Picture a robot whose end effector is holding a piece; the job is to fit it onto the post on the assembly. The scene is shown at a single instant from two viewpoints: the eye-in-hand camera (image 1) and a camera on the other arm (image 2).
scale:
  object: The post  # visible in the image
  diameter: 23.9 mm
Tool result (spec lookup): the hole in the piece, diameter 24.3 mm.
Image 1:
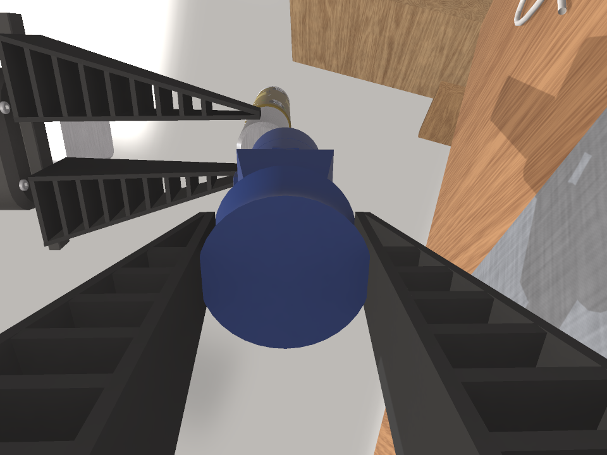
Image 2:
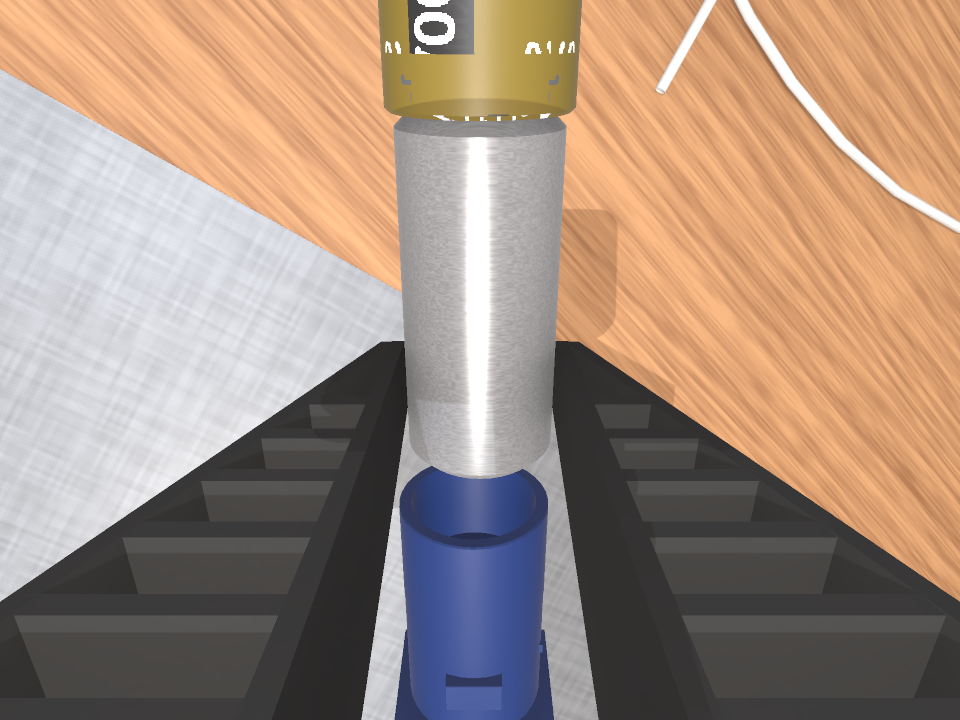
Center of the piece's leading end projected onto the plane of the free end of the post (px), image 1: (285, 152)
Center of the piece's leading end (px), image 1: (285, 163)
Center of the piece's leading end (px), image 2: (473, 498)
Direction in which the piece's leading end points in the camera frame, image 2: [0.00, -0.90, -0.43]
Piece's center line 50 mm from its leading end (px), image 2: (474, 677)
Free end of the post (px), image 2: (480, 444)
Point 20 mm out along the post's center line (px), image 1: (260, 161)
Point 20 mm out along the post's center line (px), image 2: (480, 537)
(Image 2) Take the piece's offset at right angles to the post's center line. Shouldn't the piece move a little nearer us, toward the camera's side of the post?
Yes
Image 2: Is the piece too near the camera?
No
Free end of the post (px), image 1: (263, 149)
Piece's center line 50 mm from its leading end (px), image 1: (285, 205)
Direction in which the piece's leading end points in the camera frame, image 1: [-0.04, -0.39, 0.92]
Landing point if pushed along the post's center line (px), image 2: (473, 415)
